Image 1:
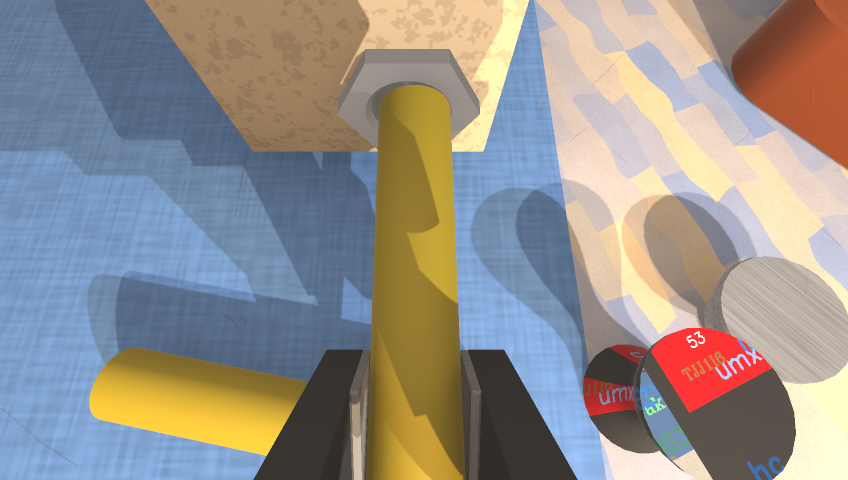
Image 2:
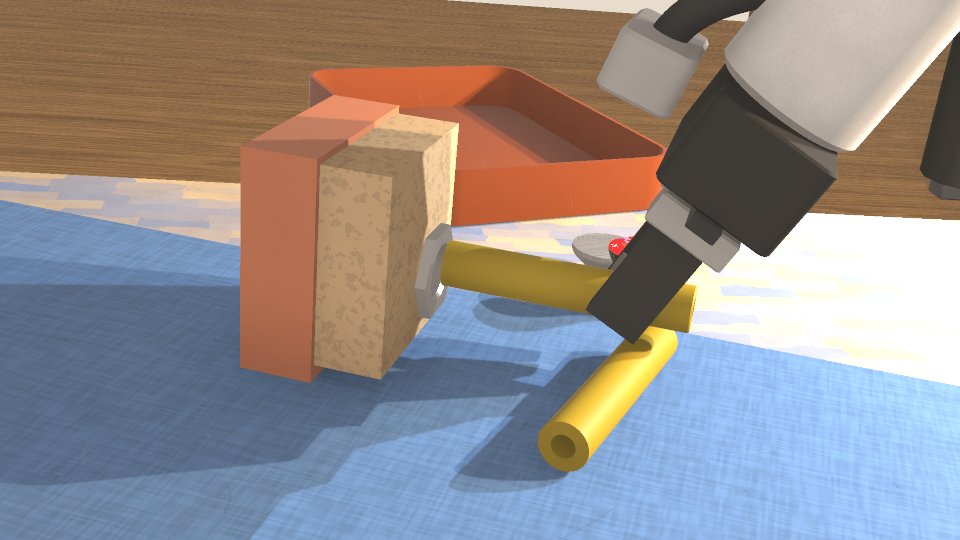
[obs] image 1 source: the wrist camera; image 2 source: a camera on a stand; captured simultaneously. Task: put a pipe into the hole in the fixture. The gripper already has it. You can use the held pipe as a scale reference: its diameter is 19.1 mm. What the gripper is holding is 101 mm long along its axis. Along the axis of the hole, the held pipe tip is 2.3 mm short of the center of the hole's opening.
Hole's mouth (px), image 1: [408, 114]
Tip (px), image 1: [414, 111]
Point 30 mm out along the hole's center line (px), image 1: [407, 211]
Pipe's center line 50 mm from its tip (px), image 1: [415, 295]
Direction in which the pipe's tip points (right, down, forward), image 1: [0.00, -0.95, 0.32]
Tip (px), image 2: [447, 262]
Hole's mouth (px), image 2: [440, 271]
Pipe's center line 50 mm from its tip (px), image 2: [566, 285]
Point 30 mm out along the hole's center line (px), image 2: [510, 285]
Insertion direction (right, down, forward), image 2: [-0.96, -0.18, 0.22]
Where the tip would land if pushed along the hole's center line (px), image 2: [442, 261]
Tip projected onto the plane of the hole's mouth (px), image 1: [414, 104]
